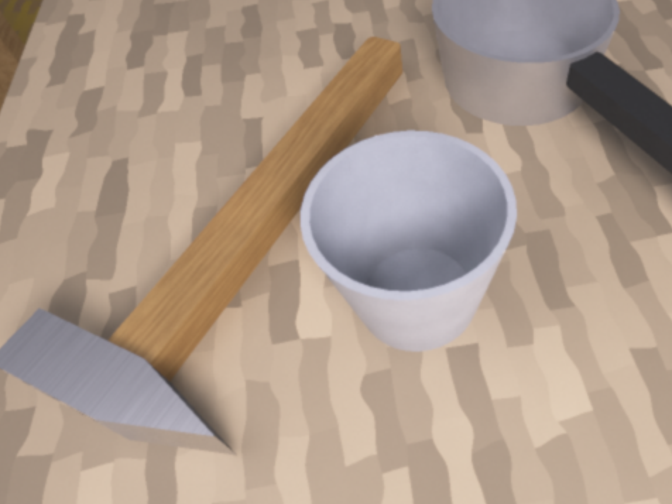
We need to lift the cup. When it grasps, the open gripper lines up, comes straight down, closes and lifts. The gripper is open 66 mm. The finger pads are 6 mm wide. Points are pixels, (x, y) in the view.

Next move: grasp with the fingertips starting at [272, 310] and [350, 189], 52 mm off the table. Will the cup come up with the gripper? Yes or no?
No
